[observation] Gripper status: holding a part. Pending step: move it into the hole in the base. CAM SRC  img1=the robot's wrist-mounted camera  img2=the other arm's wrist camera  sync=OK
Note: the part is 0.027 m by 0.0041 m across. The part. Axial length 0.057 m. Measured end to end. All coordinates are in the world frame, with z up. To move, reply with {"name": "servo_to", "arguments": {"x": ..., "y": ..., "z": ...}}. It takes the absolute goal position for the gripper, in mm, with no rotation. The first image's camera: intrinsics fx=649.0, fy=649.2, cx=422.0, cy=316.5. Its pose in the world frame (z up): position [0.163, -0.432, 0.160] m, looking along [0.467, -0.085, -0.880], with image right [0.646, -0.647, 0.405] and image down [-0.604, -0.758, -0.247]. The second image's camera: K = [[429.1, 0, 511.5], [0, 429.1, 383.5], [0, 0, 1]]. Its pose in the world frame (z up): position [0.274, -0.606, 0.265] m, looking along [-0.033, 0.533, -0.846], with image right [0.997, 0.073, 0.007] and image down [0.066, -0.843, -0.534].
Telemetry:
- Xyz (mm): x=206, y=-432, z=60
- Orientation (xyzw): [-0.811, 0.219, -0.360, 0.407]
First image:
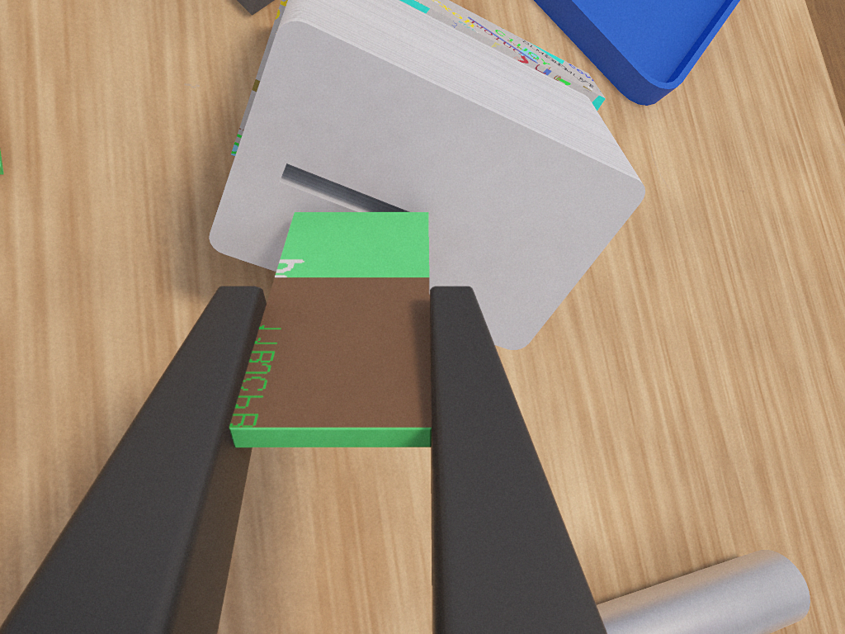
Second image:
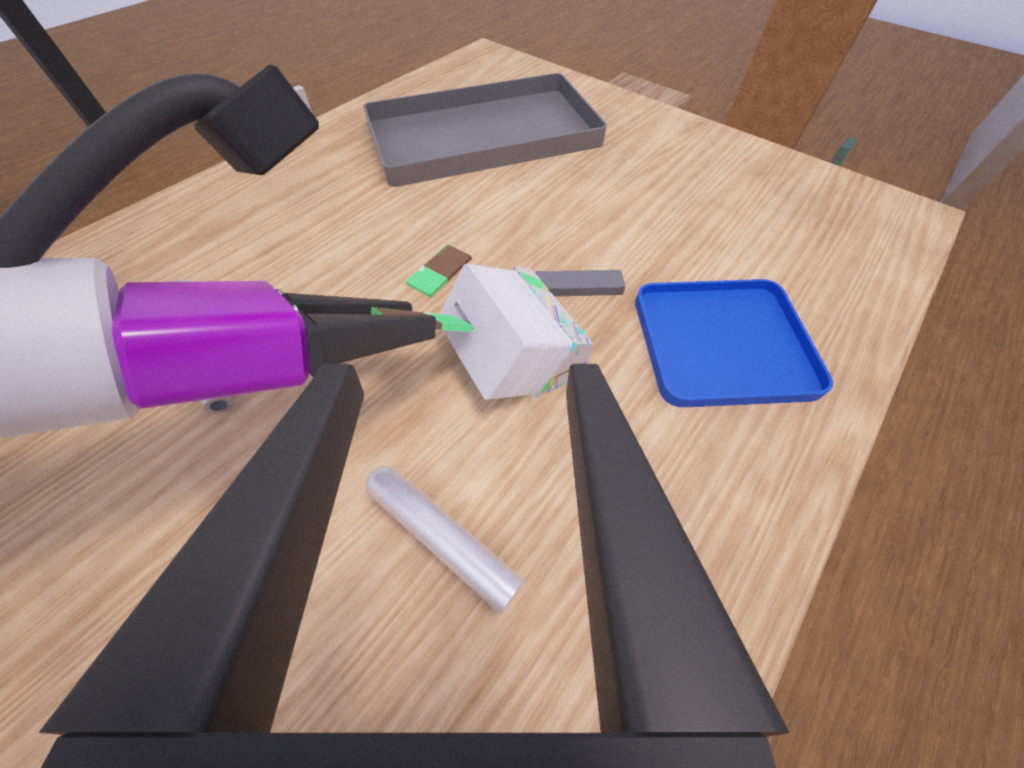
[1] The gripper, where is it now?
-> x=206, y=-432, z=60

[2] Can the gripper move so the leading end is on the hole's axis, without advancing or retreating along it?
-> {"name": "servo_to", "arguments": {"x": 205, "y": -428, "z": 62}}
